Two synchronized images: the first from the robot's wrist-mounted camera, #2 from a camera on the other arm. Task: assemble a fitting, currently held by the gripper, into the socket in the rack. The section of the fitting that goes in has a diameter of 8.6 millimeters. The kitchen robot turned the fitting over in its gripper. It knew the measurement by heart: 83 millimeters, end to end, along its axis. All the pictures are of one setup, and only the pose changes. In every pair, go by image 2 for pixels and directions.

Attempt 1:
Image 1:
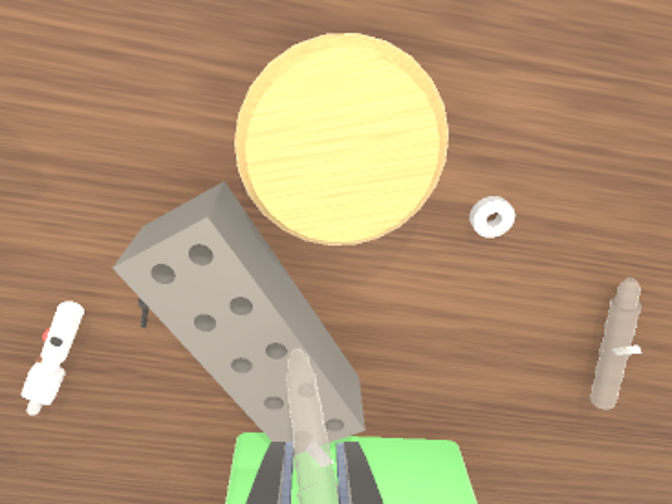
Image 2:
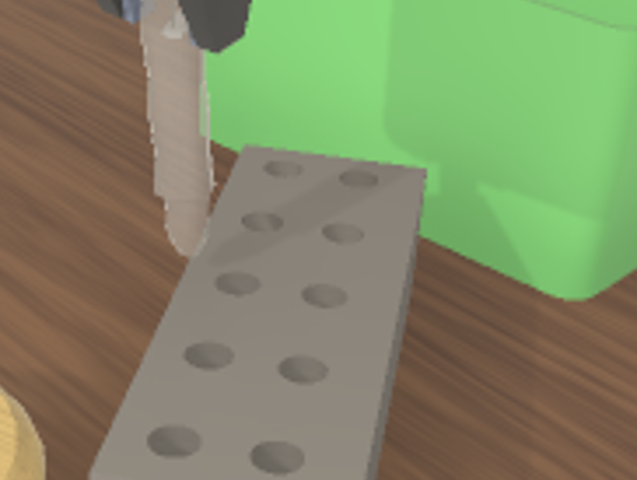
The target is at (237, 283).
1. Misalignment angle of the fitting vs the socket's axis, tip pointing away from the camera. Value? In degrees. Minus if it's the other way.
-5
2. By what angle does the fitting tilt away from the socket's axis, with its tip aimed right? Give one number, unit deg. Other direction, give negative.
6
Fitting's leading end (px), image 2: (190, 253)
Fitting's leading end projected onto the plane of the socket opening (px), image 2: (189, 274)

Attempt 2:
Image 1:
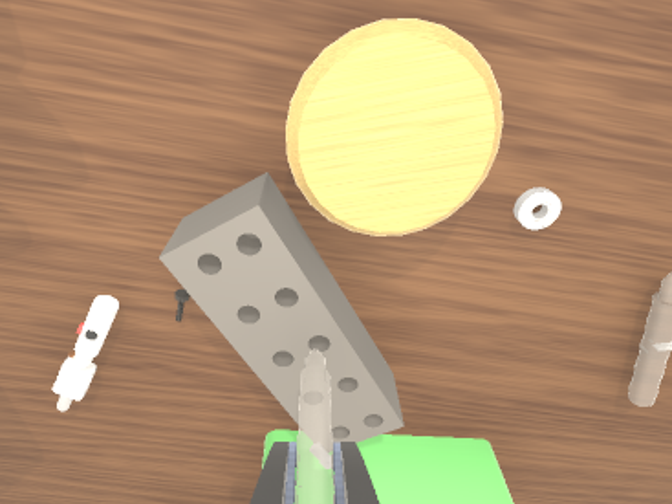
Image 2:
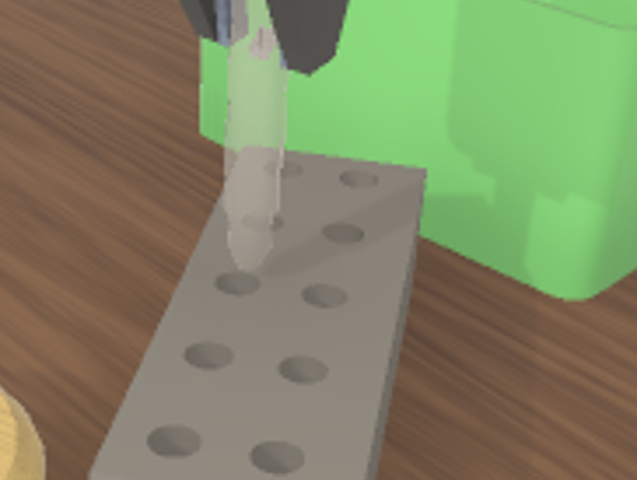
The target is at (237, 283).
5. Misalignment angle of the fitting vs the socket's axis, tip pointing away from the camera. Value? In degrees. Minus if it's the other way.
0
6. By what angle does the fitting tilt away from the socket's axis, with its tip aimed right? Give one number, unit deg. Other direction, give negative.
0
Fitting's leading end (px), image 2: (248, 266)
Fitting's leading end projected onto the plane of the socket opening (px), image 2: (247, 284)

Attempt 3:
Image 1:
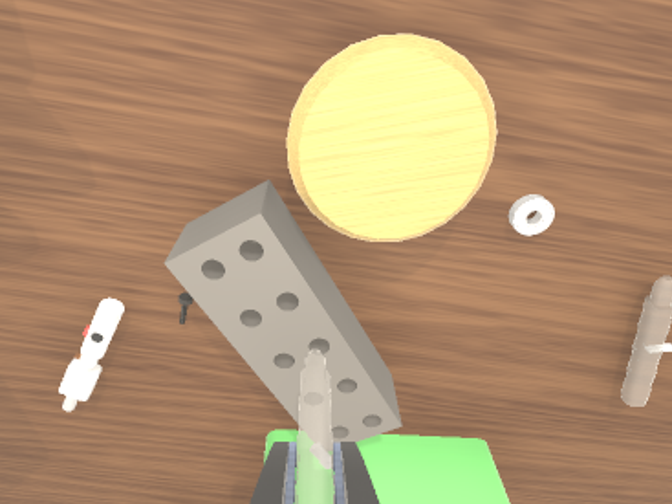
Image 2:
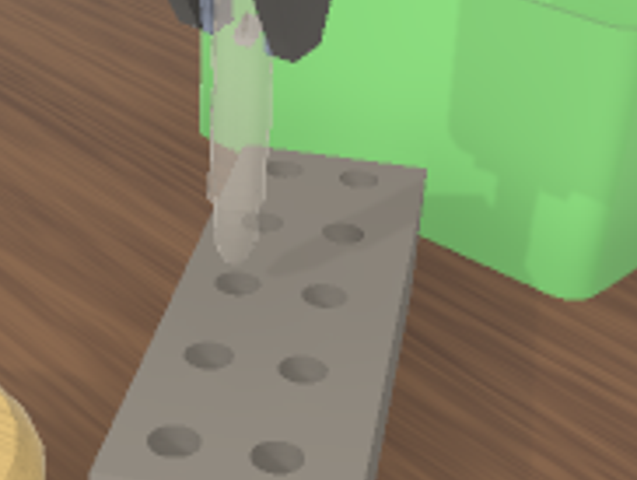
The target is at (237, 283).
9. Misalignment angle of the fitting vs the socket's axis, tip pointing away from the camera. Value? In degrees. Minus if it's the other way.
0
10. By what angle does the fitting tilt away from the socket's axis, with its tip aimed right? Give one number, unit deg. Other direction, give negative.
0
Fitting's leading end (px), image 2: (233, 259)
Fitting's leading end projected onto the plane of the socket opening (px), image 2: (232, 293)
